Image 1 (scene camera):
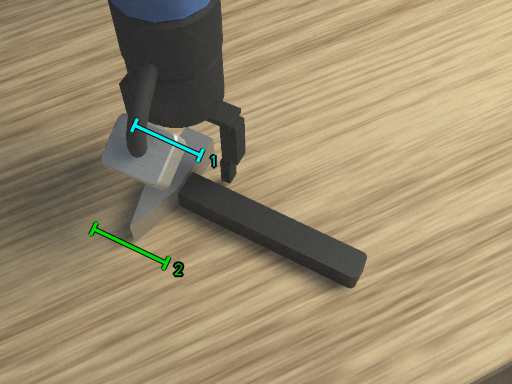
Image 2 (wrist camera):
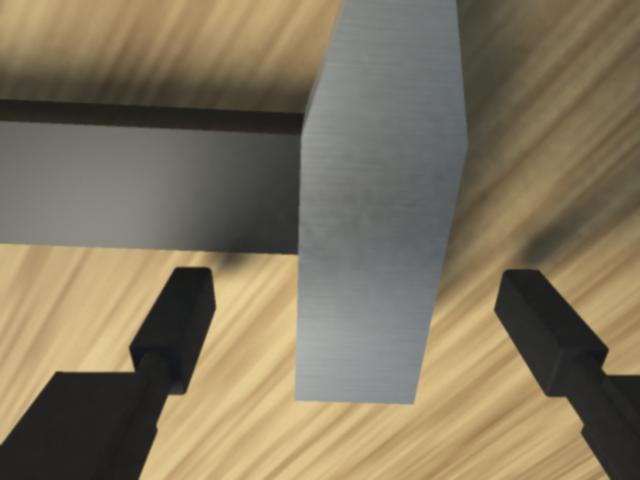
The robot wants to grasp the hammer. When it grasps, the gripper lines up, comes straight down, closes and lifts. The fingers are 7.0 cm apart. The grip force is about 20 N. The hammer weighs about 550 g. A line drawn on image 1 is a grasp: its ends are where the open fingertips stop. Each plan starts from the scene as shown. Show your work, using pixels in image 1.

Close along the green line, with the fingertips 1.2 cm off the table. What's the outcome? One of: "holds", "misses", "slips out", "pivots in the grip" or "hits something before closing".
Open fingertips: [93, 228] and [166, 263]
Way in: clear.
Between the pads: nothing. They close 0.4 cm to the side of it.
Answer: misses

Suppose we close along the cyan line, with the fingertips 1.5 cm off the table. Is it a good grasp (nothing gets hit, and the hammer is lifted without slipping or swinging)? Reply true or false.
Open fingertips: [134, 125] and [200, 155]
Way in: a finger hits the hammer at [201, 154].
Answer: false
